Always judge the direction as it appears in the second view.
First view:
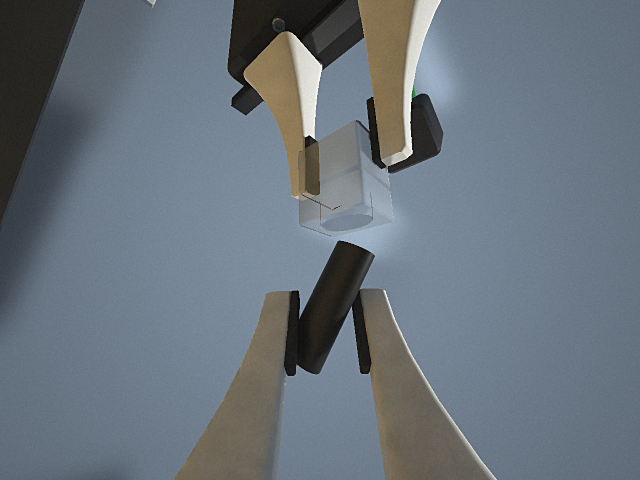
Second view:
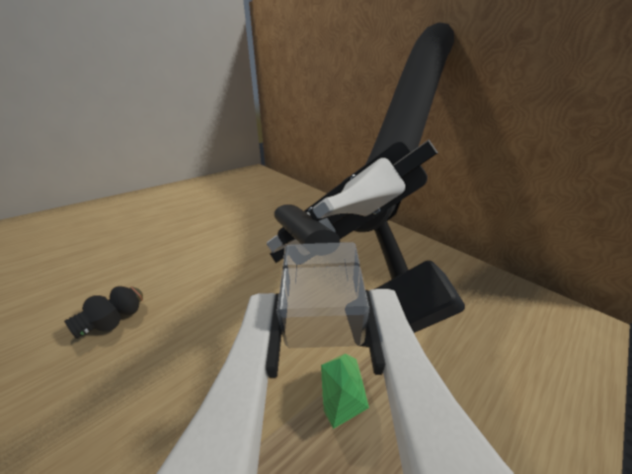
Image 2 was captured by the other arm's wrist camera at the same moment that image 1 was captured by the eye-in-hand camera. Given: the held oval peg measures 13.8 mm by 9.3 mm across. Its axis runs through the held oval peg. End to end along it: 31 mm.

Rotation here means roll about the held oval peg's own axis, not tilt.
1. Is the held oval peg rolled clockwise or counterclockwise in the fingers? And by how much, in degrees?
27° counterclockwise

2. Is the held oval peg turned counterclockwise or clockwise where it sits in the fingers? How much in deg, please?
27° counterclockwise
